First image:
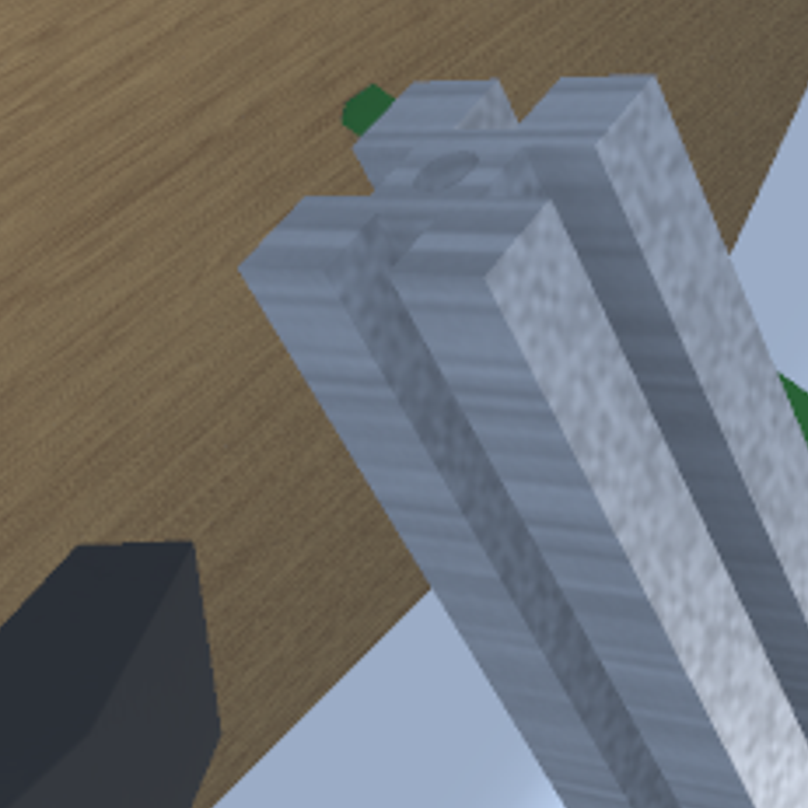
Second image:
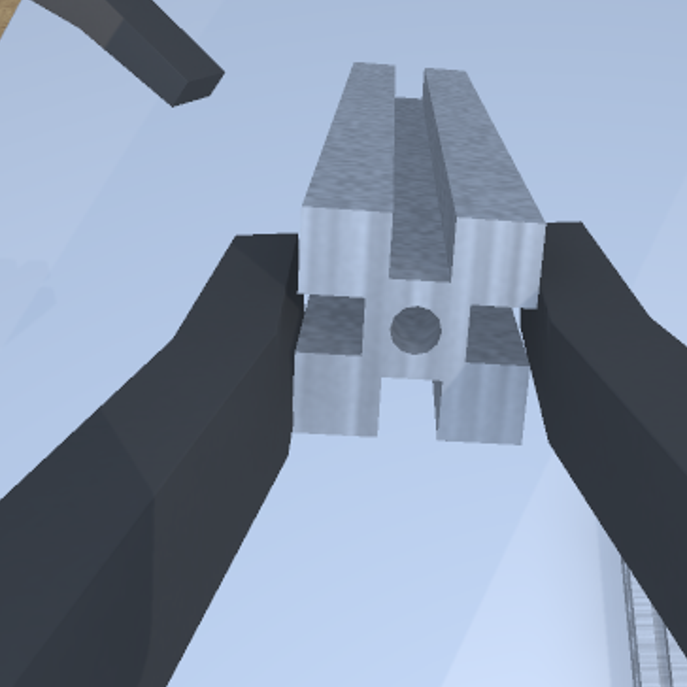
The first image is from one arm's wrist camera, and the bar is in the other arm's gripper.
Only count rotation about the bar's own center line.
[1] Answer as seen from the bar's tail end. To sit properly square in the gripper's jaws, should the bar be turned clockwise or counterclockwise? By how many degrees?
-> Counterclockwise, 6.5°

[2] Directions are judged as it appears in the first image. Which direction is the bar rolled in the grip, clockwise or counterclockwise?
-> Counterclockwise

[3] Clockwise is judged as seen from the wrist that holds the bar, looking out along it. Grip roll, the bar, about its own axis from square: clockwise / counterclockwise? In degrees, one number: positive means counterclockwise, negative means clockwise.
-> -6.5
